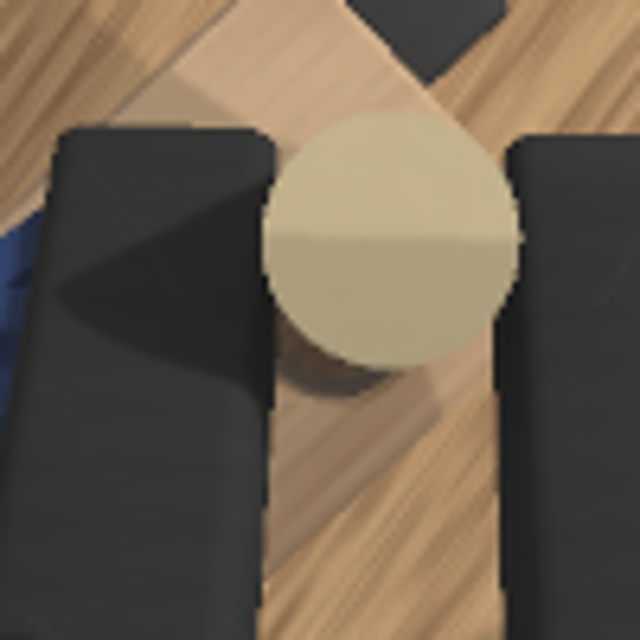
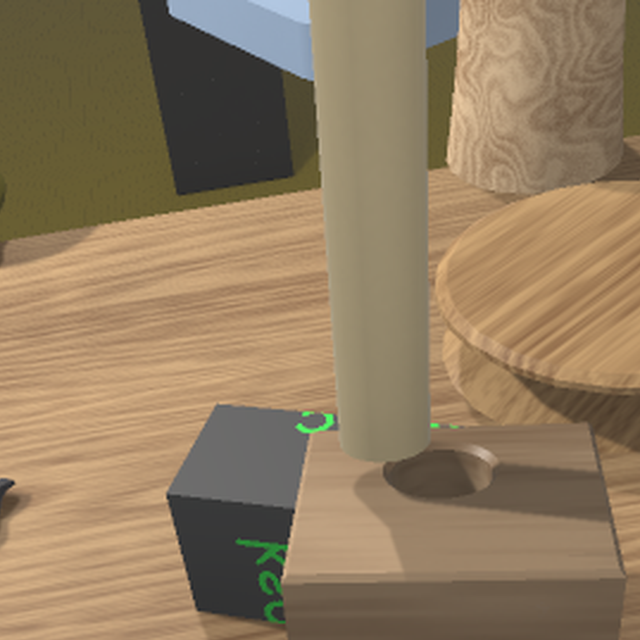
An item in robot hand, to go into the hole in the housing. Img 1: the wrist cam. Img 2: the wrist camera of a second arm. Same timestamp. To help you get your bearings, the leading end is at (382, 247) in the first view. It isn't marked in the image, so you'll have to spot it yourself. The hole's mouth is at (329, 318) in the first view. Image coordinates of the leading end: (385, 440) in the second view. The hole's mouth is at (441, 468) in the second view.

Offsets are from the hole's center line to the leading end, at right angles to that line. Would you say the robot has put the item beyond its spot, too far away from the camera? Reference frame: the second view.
No
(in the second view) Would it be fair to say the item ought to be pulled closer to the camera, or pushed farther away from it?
pushed
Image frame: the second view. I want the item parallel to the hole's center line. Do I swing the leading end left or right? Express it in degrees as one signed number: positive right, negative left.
0.0
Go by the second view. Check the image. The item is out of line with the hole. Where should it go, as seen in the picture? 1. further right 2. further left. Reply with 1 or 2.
1
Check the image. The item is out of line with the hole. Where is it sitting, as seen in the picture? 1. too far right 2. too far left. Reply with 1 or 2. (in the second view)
2
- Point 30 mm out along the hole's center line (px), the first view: (320, 330)
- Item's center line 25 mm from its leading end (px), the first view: (383, 245)
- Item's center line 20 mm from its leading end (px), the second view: (375, 217)
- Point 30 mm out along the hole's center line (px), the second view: (439, 125)
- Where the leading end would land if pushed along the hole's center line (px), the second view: (386, 475)
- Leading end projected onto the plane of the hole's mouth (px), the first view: (381, 247)
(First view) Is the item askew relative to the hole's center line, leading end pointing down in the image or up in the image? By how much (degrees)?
0.0°
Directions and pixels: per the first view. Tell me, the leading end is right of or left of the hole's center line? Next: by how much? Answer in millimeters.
3.2 mm right
